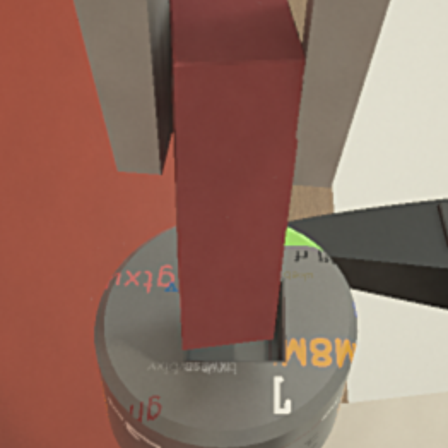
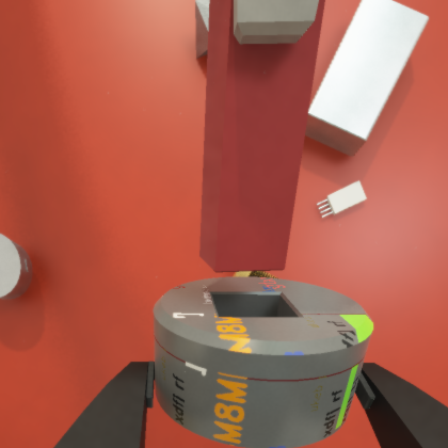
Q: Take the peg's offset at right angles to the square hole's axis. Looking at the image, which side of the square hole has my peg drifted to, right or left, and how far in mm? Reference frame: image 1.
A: Left, 2.9 mm

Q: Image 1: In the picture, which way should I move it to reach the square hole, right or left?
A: right

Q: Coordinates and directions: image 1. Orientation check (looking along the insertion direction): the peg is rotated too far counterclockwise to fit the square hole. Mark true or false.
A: True

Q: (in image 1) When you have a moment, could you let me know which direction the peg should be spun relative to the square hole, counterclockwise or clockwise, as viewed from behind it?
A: Clockwise

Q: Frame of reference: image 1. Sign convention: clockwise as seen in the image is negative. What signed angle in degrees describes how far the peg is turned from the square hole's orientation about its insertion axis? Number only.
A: 8

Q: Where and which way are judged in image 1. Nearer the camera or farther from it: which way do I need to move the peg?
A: Farther from it.

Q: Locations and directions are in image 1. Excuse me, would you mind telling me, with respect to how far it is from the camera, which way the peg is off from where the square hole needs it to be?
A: Too near the camera

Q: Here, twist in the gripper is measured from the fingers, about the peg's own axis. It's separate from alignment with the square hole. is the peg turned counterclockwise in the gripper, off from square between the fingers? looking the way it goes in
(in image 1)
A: yes

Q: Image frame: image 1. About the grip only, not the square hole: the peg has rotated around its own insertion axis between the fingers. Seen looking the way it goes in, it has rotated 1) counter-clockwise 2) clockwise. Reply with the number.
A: 1
